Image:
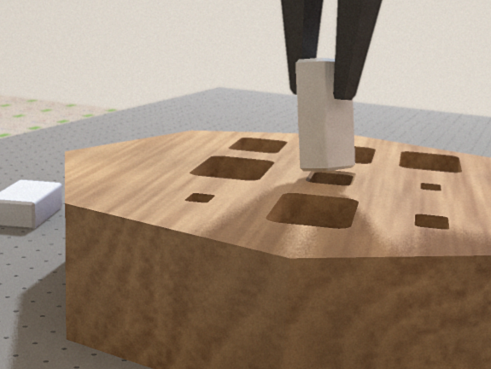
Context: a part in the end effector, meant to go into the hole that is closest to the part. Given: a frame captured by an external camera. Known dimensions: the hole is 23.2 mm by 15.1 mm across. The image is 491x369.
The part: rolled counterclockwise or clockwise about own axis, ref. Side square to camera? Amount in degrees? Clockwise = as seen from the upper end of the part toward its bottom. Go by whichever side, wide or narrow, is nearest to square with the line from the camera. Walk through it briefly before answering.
Across its bottom, its midline runs from (316,169) to (339,169)
Square to the camera, that would run from (314,170) to (341,169)
So it's rolled about 33° clockwise
=> clockwise, 33 degrees
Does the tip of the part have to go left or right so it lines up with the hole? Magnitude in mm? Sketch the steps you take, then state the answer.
Bottom at (328,169), hole at (331,177)
Gap along the axis ≈ 2.7 mm
Pushed straight in, it lands at (327,176)
Its miss has a component of 4.1 px left
Scale that way ≈ 2.7 px/mm
Offset = 4.1 / 2.7 = 1.5 mm
=> right, 1.5 mm
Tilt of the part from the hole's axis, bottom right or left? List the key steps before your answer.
Bottom at (328,169)
30 mm back along its center line: (325,87)
If it were straight, that would be at (334,87)
The difference has a component of 9.4 px left
At about 2.76 px/mm, that's 9.4 / 2.76 = 3.4 mm
Its upper end leans asin(3.4 / 30) = 7° that way, so its bottom points right
=> right
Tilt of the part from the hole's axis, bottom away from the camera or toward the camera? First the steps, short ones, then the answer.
If it were straight, the part would be seen about 78° from end-on
It's seen about 87° from end-on
Its upper end leans 87 - 78 = 9° away from the camera, so its bottom points toward the camera
=> toward
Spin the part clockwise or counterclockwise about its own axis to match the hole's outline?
counterclockwise
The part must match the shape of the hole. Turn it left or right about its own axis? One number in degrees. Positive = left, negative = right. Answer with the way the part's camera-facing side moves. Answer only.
-26
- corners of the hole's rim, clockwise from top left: (315,169), (354,172), (349,185), (307,181)
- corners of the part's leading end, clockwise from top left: (302,171), (329,167), (352,167), (326,171)
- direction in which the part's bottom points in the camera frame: [0.04, 0.99, 0.14]
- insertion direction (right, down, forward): [-0.08, 0.96, 0.28]
